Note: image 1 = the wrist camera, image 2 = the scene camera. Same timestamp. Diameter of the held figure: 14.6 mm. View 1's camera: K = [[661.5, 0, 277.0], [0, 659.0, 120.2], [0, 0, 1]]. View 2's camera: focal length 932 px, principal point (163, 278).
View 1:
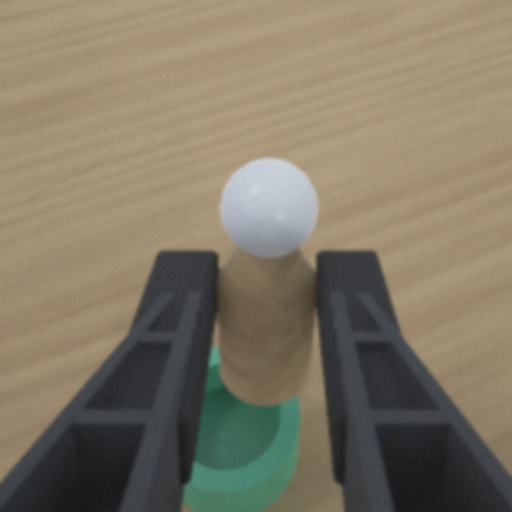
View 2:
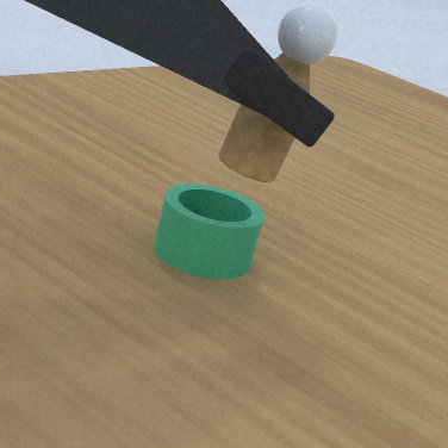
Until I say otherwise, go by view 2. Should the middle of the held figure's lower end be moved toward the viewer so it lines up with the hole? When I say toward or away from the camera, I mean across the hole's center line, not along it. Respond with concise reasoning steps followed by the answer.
View 2: leading end at (246, 168), hole at (214, 205)
View 1: leading end at (265, 366), hole at (227, 413)
Let g be the gap along the axis, d the offset away from view 2's camera, and s the offset to the right in view 2
s ≈ 5.0 mm
In view 2 it looks 10.0 mm out along the axis: 0.93 g + 0.37 d = 10.0
In view 1 it looks 6.9 mm across the axis (right is positive): -0.77 d + 0.64 s = 6.9
Solving: g = 12.7 mm, d = -4.8 mm
Answer: no
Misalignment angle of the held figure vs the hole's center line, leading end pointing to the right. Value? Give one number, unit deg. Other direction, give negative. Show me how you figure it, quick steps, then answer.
Leading end at (246, 168)
30 mm back along its center line: (301, 47)
If it were straight, that would be at (279, 41)
The difference has a component of 22.7 px to the right
At about 4.56 px/mm, that's 22.7 / 4.56 = 5.0 mm
Its back end leans asin(5.0 / 30) = 10° that way, so its leading end points to the left
Answer: -10
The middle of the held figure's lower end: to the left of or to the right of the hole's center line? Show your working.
Leading end at (246, 168), hole at (214, 205)
Gap along the axis ≈ 12.6 mm
Pushed straight in, it lands at (233, 217)
Its miss has a component of 20.8 px to the right
Scale that way ≈ 4.14 px/mm
Offset = 20.8 / 4.14 = 5.0 mm
Answer: right
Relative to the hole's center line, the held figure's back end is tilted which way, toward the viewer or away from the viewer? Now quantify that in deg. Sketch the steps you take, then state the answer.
If it were straight, the held figure would be seen about 71° from end-on
It's seen about 75° from end-on
Its back end leans 75 - 71 = 4° away from the viewer, so its leading end points toward the viewer
Answer: 4 degrees away
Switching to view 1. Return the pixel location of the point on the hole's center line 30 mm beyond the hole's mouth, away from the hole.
(216, 320)
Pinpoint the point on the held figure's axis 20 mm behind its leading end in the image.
(267, 277)
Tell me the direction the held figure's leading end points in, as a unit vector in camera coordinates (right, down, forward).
[-0.03, 0.84, 0.54]
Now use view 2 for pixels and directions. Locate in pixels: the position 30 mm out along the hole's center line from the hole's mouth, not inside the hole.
(244, 86)
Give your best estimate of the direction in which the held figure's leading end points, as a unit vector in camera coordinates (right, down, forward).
[-0.37, 0.84, 0.39]
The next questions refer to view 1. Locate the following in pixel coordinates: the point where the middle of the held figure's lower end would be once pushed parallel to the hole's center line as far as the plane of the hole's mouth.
(266, 401)
